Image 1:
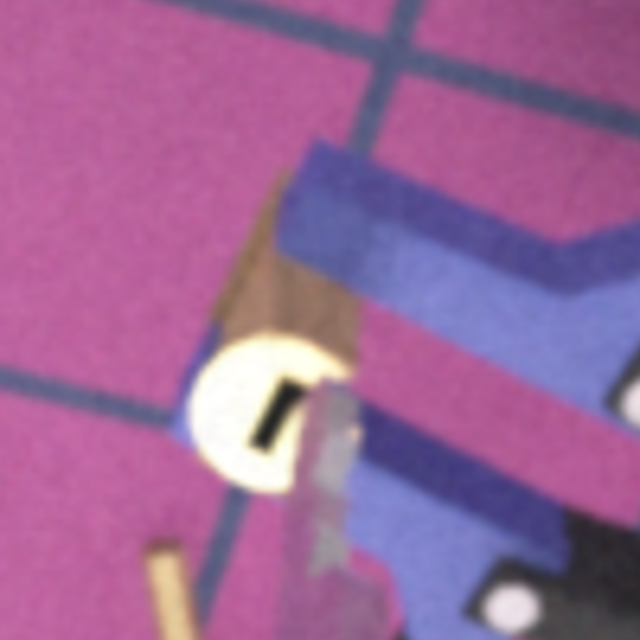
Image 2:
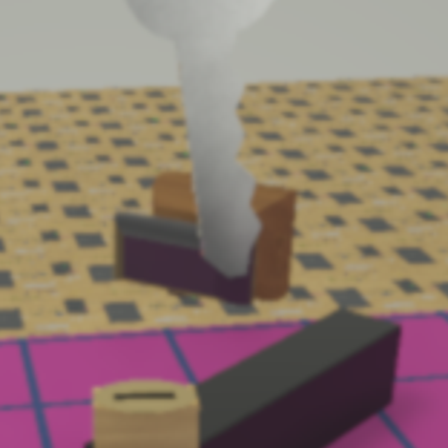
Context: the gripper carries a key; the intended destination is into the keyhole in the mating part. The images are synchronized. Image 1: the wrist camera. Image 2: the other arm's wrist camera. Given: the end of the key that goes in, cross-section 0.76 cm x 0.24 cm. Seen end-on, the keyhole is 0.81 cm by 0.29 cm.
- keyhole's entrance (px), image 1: (275, 415)
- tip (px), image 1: (328, 385)
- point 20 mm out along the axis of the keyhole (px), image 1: (258, 529)
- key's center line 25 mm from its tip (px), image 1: (312, 595)
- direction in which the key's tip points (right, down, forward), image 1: [0.05, -0.67, 0.74]
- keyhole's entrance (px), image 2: (144, 396)
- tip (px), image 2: (236, 272)
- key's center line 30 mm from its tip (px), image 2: (206, 19)
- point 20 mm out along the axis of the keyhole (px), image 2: (143, 243)
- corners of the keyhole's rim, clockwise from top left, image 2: (113, 393), (174, 392), (176, 399), (114, 400)
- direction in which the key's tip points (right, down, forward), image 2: [0.17, 0.87, 0.46]
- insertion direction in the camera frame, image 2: [0.02, 0.92, 0.40]
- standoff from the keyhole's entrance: 16 mm
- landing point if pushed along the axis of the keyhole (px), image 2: (232, 394)
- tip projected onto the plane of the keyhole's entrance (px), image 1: (338, 301)

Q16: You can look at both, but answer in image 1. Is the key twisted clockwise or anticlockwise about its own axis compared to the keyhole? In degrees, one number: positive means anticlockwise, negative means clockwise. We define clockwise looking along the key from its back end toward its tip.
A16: 0.2

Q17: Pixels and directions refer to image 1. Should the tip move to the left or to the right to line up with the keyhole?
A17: left

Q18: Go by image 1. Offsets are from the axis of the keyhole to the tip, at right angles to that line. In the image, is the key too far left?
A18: No

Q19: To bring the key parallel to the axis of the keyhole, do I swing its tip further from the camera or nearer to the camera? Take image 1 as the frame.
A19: further

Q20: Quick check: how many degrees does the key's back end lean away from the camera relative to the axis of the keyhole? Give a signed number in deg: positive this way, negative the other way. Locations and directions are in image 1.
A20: 9.5

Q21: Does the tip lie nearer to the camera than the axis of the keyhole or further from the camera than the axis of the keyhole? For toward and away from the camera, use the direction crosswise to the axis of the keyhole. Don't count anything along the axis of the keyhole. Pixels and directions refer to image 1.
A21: nearer

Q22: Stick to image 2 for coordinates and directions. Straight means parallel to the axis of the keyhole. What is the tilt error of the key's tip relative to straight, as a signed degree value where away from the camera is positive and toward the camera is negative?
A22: +5.2°
